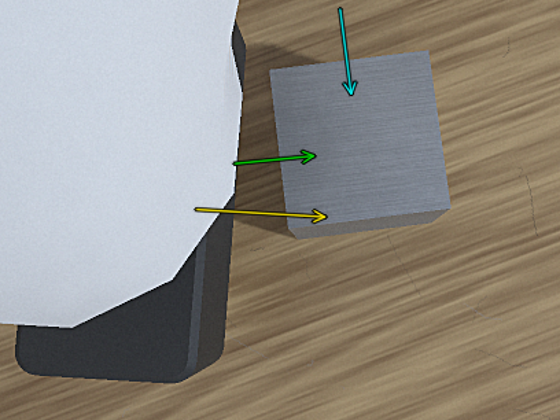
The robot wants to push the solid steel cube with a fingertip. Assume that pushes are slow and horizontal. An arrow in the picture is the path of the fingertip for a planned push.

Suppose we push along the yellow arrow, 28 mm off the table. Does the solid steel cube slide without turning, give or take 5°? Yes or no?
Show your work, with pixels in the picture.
The push goes from [196, 209] to [324, 216].
In the picture, it goes mostly right.
The center of mass is at [357, 153].
The push's line passes below the center of mass.
Pushing right, below the center of mass, turns it counterclockwise.
Answer: No
